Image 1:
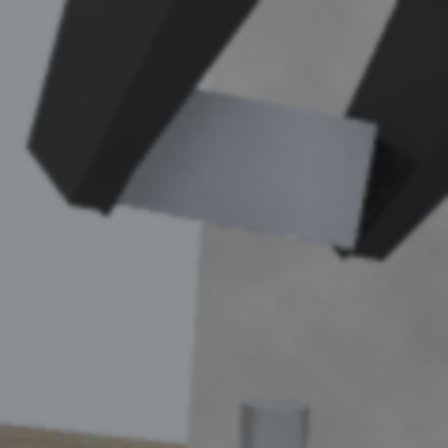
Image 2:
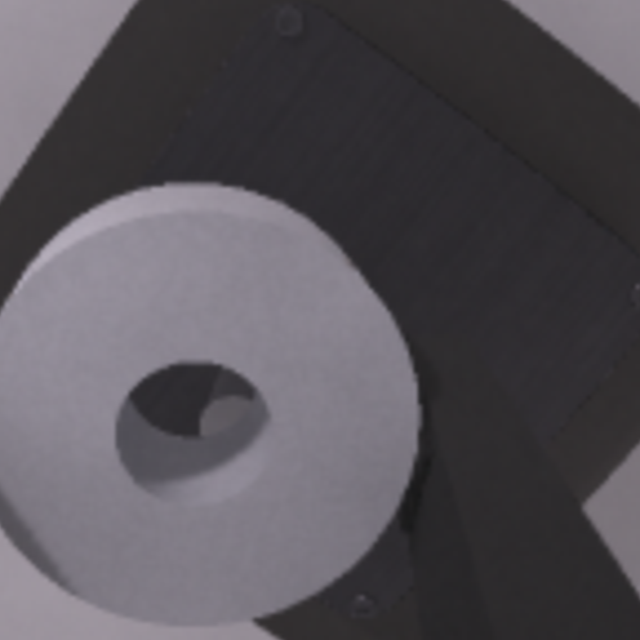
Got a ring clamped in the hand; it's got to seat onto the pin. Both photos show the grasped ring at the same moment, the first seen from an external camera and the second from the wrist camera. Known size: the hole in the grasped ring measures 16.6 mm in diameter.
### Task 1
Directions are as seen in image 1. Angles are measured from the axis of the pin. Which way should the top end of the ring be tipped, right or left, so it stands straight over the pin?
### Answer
It should be tipped left.
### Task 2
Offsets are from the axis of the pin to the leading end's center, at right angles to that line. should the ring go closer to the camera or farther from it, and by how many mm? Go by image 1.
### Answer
closer to the camera, 12.9 mm
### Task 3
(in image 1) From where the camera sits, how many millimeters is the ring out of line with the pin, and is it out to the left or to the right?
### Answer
13.0 mm, to the left
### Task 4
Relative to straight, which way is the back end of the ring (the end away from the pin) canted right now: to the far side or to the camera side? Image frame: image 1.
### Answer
Far side
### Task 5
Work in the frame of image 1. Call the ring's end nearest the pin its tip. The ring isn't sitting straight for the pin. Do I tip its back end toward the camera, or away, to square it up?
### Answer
Toward
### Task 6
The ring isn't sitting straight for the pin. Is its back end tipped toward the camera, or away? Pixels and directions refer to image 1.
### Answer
Away
